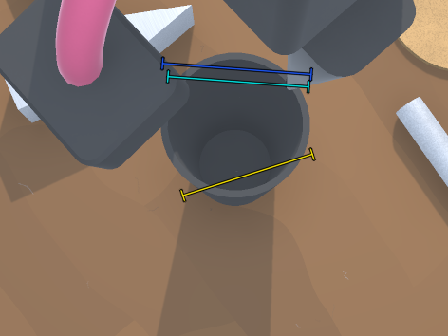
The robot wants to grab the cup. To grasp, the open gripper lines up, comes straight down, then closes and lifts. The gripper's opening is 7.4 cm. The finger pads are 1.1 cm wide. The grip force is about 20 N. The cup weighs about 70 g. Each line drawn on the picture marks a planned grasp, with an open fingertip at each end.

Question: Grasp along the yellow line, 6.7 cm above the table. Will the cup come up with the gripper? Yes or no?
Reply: Yes
